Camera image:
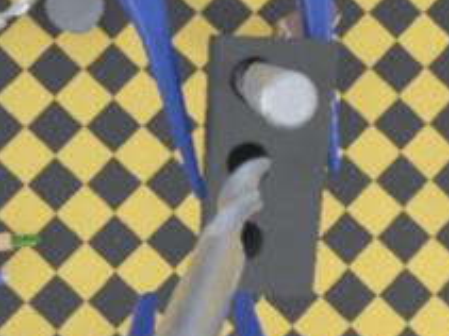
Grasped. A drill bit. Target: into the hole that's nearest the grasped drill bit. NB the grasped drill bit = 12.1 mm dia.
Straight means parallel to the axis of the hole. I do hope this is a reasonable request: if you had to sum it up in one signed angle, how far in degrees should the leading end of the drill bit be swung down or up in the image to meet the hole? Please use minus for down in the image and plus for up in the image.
-12°
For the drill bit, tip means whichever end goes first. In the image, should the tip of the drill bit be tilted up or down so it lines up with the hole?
down
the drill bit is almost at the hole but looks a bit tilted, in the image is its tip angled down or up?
its tip is angled up.
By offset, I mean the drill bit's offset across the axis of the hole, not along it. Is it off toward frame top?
Yes
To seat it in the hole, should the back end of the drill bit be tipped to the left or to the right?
right
